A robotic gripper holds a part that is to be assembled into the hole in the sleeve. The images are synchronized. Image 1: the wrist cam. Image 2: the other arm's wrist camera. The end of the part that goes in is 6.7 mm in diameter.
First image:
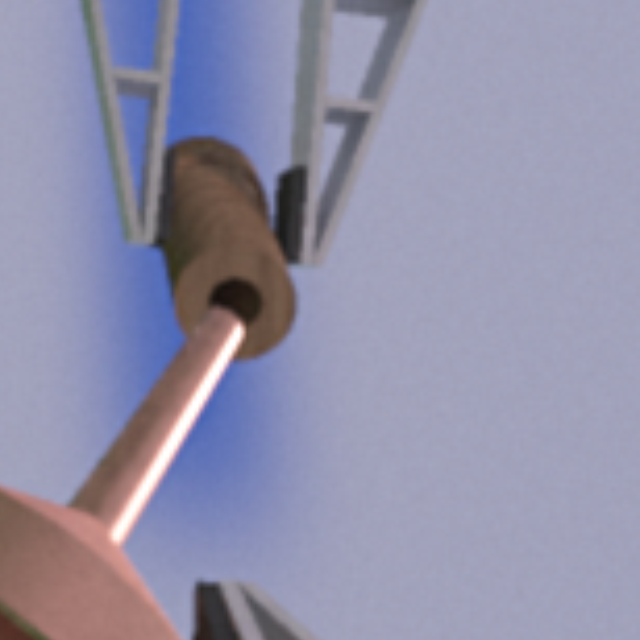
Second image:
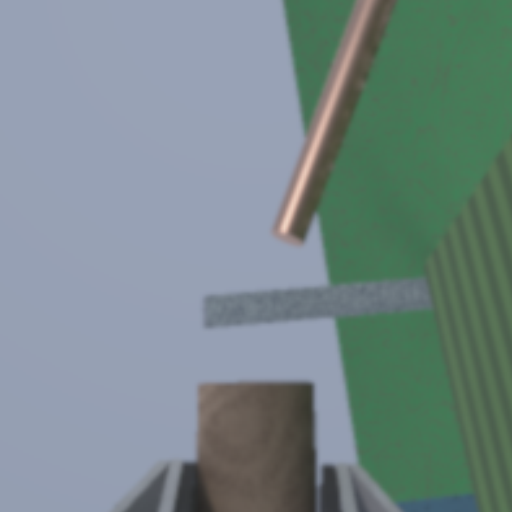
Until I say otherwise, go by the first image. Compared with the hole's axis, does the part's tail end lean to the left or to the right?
Left
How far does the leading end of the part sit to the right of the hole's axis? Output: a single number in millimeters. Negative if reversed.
-2.7
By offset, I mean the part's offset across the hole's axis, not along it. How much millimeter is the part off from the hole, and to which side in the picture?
2.7 mm to the left
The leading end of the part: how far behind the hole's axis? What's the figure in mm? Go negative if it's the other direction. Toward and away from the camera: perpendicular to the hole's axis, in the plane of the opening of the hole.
-6.4
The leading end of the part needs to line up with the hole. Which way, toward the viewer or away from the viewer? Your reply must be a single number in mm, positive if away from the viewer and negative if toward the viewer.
+6.4
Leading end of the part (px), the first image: [221, 328]
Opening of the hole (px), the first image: [235, 303]
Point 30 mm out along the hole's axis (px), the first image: [266, 405]
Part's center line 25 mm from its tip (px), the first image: [158, 425]
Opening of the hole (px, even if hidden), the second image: [255, 383]
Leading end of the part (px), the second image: [287, 238]
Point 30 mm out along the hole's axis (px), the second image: [253, 181]
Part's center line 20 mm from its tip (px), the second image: [330, 124]
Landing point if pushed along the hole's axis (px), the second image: [290, 382]
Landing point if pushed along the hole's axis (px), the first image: [204, 266]
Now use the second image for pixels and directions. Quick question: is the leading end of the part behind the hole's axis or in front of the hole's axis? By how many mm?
In front, 4.7 mm
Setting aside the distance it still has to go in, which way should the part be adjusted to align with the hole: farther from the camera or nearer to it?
Farther
